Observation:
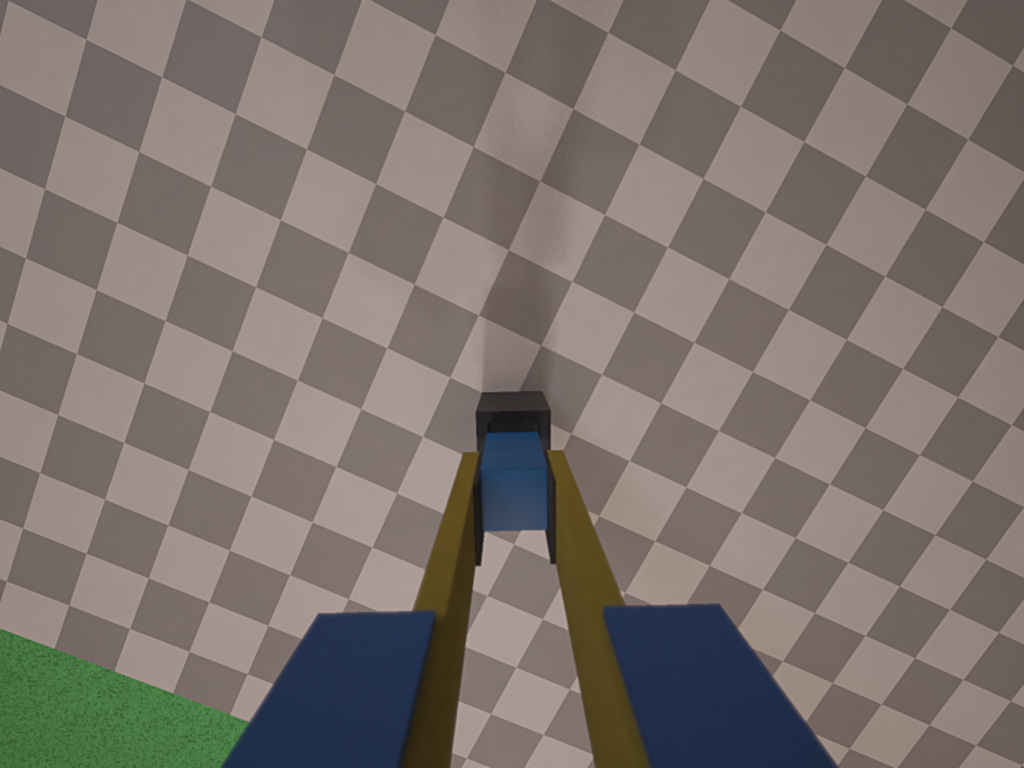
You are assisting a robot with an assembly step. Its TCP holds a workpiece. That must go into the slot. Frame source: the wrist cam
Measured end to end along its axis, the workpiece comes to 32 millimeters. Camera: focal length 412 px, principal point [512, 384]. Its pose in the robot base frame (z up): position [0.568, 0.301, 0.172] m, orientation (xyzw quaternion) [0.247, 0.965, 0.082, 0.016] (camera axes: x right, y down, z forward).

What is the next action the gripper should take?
It's lined up and straight, so push it straight in.
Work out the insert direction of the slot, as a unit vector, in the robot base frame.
[0.00, 0.00, -1.00]
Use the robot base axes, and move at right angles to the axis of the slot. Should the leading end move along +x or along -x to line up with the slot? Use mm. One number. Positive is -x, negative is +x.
0
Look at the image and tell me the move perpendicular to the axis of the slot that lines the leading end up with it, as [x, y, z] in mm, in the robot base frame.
[-0.4, 0.2, 0.0]
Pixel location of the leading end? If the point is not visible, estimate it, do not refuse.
[512, 456]
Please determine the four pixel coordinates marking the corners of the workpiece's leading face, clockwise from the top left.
[486, 432], [537, 431], [538, 479], [488, 481]
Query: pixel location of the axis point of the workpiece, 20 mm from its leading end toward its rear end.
[513, 481]
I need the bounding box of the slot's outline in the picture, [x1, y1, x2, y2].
[487, 421, 539, 472]
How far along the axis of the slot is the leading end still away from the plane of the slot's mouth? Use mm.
9 mm
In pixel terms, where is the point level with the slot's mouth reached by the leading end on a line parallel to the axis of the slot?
[512, 447]
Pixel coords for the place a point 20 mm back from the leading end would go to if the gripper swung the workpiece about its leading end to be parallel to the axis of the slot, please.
[513, 481]
